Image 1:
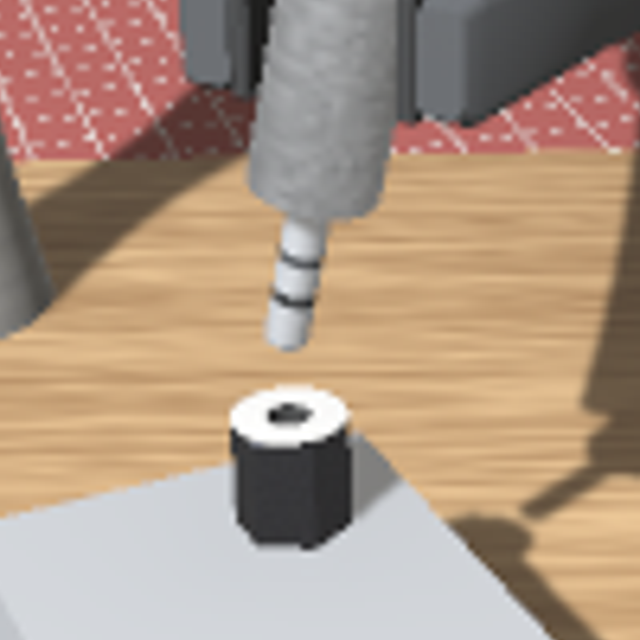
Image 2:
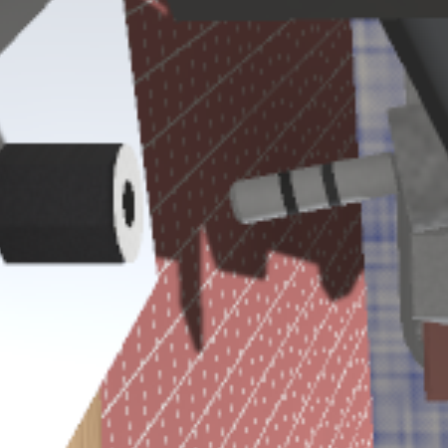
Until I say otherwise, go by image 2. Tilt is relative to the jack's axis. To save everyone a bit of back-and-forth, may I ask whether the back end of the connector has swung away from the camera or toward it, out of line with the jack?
Away
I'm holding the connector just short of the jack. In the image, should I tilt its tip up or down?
Up
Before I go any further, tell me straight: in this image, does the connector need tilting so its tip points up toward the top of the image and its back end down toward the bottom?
Yes
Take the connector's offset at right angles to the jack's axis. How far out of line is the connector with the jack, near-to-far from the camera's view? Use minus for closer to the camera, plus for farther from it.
+2.7 mm
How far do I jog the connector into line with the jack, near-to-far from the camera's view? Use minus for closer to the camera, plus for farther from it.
-2.7 mm
